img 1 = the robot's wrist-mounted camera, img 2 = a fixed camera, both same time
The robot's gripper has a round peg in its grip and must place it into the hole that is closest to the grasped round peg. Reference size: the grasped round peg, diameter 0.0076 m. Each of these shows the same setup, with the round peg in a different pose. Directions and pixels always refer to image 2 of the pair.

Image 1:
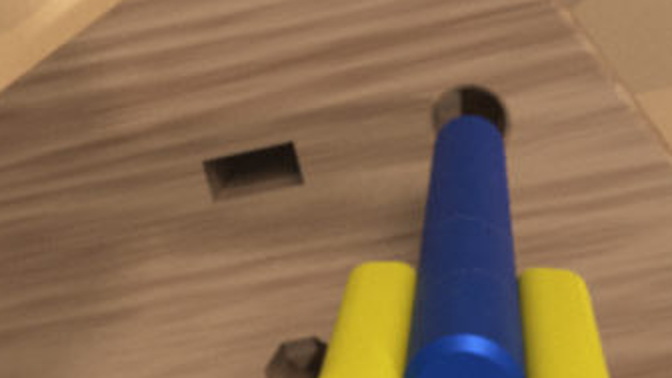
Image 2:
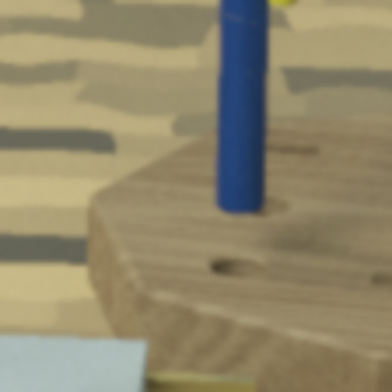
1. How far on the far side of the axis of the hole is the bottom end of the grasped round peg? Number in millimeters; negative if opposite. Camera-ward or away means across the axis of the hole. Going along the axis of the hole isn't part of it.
0

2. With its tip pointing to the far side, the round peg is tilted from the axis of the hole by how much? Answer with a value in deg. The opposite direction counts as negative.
0

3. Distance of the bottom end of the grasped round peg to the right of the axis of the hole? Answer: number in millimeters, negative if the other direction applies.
0

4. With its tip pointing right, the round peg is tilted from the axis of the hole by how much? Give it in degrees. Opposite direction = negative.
0

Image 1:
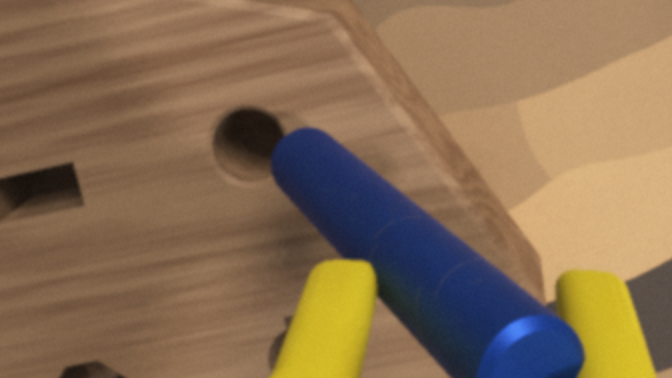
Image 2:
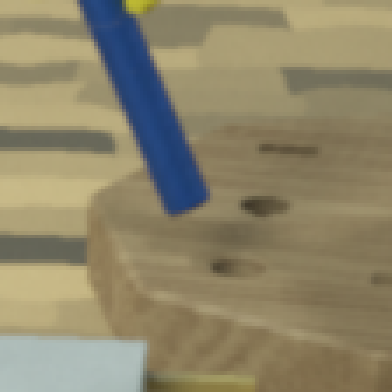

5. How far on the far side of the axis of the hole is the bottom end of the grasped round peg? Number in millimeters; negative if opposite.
2

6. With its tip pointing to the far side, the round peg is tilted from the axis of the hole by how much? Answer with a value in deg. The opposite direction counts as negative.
-10

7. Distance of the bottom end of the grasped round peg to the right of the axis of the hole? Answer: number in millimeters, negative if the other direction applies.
-8

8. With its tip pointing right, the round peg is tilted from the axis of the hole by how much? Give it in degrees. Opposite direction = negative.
23
